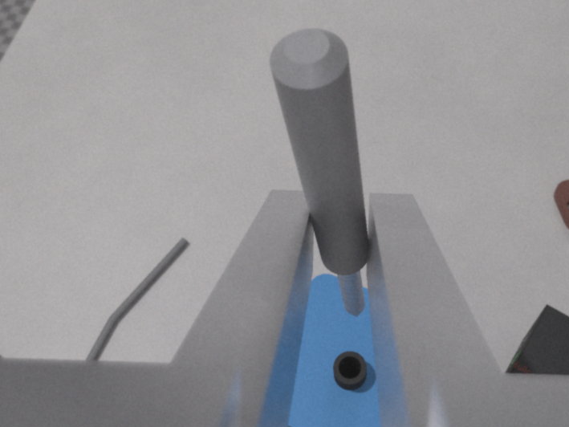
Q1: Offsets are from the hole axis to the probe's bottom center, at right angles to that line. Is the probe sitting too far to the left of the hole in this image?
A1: No

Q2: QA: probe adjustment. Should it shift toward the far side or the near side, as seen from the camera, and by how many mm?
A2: Near side, 7.2 mm

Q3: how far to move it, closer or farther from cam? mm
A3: closer, 7.2 mm

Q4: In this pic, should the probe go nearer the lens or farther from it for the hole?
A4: Nearer

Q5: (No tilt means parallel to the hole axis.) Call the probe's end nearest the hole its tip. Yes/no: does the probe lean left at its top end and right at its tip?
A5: yes

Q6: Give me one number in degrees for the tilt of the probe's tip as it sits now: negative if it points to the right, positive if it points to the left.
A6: -4°
